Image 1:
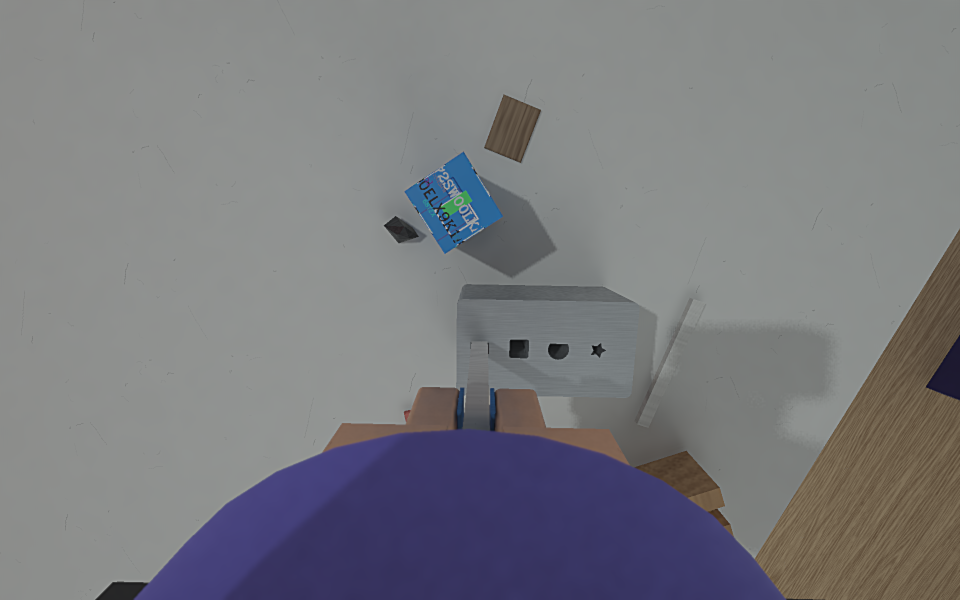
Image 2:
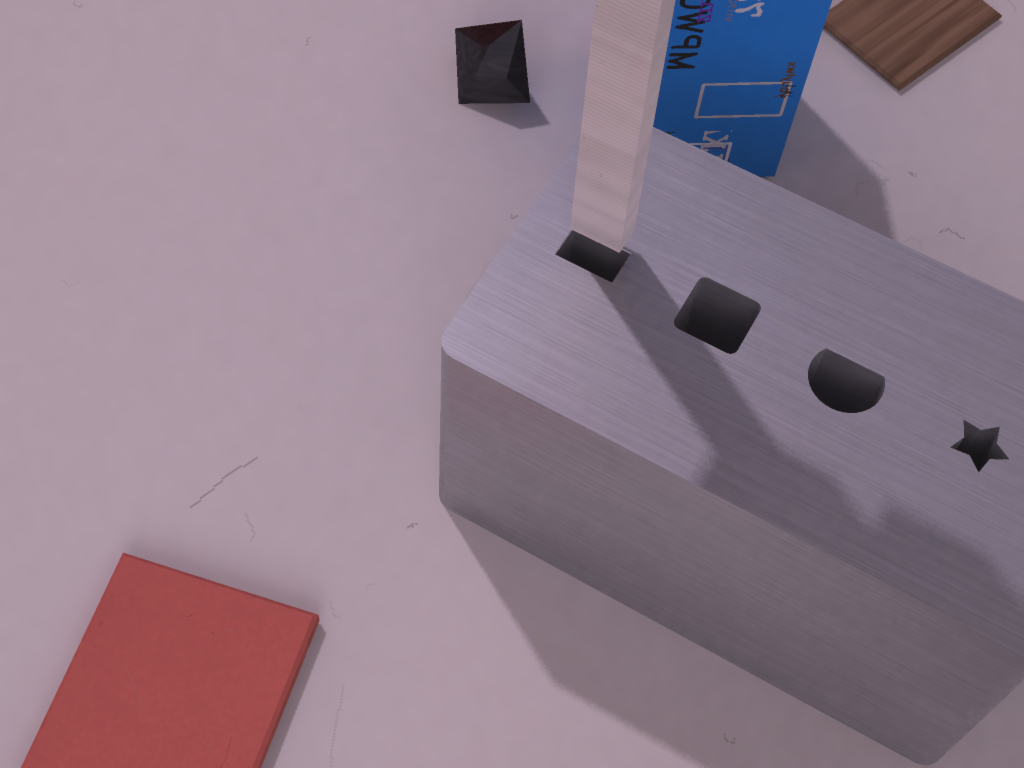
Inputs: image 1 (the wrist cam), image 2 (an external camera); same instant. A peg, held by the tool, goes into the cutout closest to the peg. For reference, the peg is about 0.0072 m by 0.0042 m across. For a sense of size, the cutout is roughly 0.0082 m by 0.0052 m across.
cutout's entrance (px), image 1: [479, 348]
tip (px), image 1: [479, 345]
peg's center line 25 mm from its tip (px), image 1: [478, 366]
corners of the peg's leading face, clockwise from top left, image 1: [471, 341], [487, 341], [487, 350], [471, 350]
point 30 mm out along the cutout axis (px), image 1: [479, 372]
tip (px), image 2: [602, 229]
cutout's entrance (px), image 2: [593, 253]
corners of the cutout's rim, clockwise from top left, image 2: [574, 225], [630, 253], [611, 282], [555, 254]
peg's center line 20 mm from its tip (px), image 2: [616, 134]
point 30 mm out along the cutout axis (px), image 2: [618, 105]
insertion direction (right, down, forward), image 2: [-0.05, 0.48, 0.87]
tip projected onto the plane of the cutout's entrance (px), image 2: [599, 242]
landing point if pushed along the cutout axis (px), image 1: [479, 343]
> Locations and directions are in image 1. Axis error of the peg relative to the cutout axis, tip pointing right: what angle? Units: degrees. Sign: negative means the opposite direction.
0.4
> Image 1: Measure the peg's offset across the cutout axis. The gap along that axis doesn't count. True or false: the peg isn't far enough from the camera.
True
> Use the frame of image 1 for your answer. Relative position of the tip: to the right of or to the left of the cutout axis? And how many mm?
left, 0.1 mm
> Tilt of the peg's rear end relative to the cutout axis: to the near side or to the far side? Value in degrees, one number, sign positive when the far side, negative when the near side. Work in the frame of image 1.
1.5
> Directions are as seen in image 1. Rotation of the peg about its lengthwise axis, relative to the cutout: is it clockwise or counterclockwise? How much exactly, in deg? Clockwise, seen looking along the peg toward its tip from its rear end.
0.0 deg
